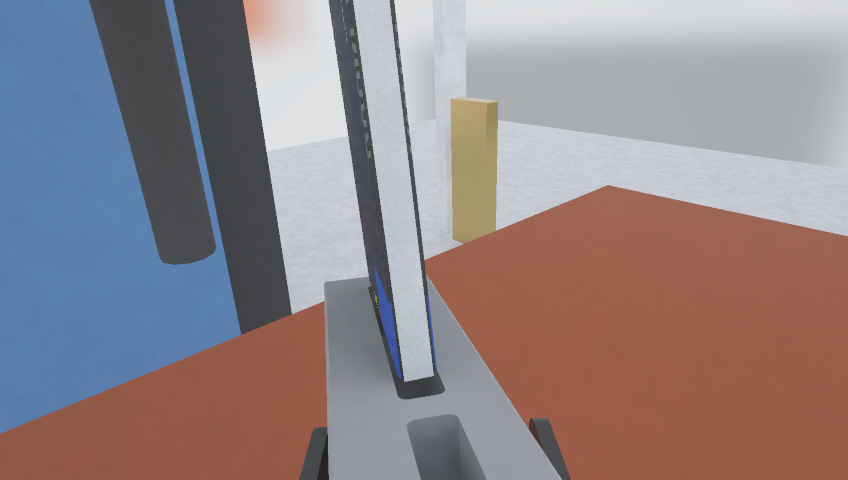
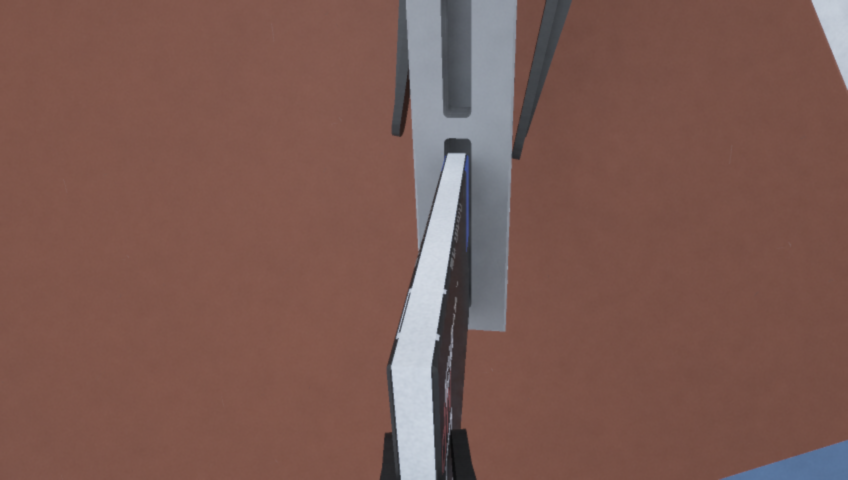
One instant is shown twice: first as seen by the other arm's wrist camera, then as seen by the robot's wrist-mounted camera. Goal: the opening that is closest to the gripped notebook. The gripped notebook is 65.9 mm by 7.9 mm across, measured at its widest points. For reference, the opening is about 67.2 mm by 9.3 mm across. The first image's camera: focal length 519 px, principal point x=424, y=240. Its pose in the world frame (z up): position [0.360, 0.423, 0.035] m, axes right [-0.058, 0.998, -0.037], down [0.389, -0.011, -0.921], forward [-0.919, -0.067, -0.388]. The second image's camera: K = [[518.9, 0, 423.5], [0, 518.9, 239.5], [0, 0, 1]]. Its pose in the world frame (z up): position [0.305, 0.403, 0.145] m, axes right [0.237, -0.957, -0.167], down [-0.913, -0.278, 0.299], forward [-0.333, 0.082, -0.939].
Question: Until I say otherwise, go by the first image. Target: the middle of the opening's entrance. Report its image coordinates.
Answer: x=397, y=326
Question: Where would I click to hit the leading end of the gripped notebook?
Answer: x=395, y=316
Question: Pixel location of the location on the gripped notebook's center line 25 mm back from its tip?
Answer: x=383, y=222
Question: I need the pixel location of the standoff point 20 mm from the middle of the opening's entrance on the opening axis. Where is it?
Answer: x=391, y=250
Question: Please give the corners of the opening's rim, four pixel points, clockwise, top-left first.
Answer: x=367, y=286, x=397, y=282, x=447, y=393, x=399, y=400
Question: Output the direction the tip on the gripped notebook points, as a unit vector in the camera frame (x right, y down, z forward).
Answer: [0.11, 0.96, 0.26]
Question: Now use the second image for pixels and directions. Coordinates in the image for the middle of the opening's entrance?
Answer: x=458, y=229
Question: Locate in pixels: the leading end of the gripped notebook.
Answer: x=457, y=241
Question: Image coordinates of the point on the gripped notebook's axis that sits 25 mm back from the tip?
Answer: x=453, y=275
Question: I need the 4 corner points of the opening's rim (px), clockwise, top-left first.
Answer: x=443, y=138, x=471, y=138, x=471, y=308, x=447, y=307
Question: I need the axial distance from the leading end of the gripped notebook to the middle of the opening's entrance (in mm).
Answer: 1.1
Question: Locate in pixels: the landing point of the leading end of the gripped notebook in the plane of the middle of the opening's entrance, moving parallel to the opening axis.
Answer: x=458, y=239
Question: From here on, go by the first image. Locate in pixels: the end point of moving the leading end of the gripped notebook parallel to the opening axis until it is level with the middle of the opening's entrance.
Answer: x=396, y=320
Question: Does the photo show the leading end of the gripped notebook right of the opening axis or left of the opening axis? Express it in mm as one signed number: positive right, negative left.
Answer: -0.3
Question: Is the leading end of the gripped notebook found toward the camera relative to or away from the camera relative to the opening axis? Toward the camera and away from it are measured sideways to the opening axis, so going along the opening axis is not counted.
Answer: Away
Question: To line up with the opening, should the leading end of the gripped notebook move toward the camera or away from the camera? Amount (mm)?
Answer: 4.2 mm toward
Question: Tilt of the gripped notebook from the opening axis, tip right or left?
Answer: Right
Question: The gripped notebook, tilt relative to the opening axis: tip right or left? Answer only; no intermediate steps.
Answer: Right
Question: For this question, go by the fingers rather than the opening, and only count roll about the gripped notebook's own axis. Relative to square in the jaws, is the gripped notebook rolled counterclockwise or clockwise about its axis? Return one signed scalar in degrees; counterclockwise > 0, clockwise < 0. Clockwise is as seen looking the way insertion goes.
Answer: 0
